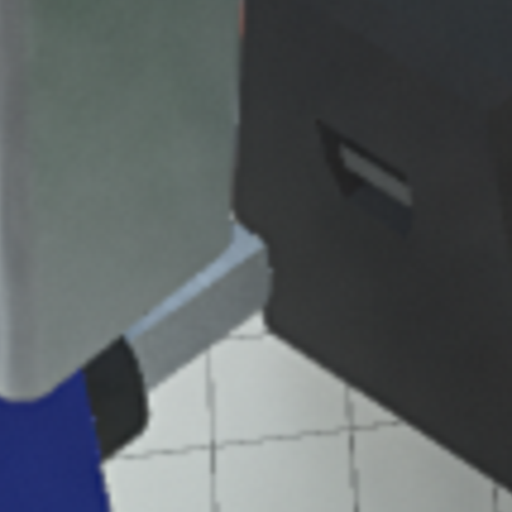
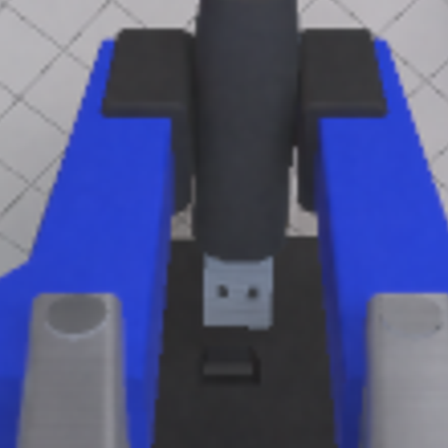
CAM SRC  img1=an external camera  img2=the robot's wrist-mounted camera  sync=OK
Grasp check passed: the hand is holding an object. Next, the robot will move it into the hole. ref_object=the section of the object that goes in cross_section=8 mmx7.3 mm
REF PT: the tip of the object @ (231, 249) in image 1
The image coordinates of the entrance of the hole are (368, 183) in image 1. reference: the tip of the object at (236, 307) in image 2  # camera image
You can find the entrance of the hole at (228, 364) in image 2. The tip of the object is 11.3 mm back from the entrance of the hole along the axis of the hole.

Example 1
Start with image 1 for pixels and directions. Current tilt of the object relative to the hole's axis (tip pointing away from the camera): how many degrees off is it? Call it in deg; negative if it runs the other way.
2.3

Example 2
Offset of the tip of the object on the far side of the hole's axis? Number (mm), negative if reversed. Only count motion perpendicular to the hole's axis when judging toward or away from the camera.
-1.5

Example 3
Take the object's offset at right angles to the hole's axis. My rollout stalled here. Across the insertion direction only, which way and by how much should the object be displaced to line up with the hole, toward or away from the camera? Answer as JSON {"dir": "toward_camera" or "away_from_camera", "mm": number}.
{"dir": "away_from_camera", "mm": 1.5}

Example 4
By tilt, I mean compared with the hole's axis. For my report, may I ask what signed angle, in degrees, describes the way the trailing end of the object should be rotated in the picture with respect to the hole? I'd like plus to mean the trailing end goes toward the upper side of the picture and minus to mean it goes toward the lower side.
-3.9°

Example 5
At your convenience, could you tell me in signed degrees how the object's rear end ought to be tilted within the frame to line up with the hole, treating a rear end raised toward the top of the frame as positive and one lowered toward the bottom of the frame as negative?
-3.9°
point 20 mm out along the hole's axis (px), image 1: (155, 362)
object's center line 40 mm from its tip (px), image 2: (247, 20)
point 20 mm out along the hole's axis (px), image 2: (227, 237)
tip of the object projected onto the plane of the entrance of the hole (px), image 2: (237, 378)
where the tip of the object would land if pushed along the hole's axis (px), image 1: (351, 150)
